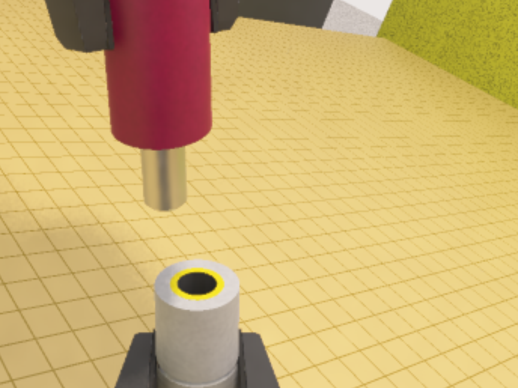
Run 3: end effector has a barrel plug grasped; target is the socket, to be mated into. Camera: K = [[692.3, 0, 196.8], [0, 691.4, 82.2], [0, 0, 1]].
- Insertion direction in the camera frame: [0.00, 0.95, 0.32]
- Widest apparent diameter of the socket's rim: 40 px
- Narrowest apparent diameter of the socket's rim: 24 px
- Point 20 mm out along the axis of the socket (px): (196, 155)
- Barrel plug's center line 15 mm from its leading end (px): (159, 95)
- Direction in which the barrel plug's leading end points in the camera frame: [0.03, 0.92, 0.40]
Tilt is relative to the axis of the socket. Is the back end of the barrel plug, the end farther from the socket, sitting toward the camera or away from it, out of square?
Toward the camera
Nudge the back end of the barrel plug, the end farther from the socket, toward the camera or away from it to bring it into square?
Away from it
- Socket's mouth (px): (197, 283)
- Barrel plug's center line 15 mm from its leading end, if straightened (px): (163, 91)
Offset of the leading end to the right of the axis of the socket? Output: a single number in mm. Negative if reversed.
-4.1
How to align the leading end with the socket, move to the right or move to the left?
Right
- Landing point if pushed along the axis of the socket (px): (167, 314)
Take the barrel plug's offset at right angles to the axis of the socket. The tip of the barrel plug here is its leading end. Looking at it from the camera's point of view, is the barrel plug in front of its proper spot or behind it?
front
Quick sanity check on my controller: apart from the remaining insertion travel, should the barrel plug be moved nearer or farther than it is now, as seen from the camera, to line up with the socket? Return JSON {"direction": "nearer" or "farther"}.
{"direction": "farther"}
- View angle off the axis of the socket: 55°
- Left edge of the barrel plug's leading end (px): (150, 204)
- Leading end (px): (165, 203)
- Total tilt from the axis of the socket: 5°
